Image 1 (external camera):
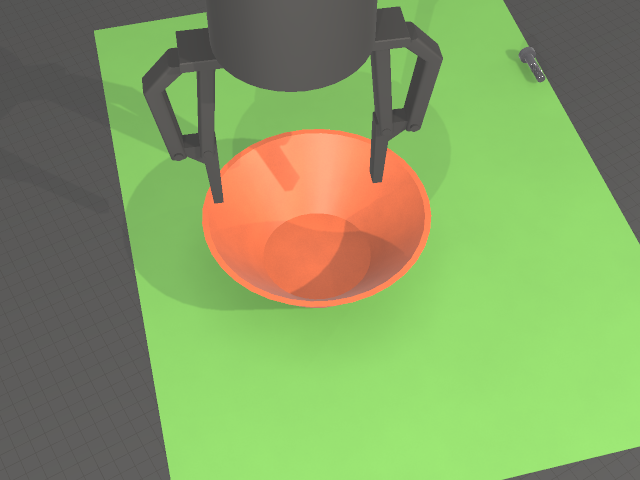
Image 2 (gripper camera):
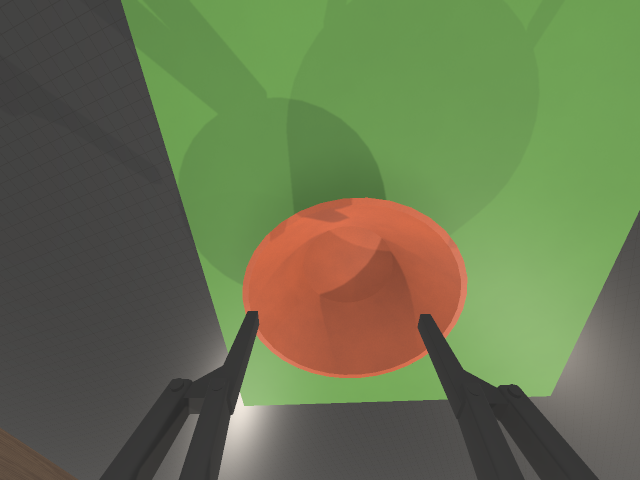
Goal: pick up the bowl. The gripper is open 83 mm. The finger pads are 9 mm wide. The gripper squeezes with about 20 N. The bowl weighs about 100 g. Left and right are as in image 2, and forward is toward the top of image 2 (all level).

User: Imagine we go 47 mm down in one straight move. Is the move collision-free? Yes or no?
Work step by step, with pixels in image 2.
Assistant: Path of the gripper's tip: [338, 319] to [335, 270]
Height above the table: 63 mm to 16 mm
After 24 mm, a finger hits the bowl at [257, 284].
Answer: No
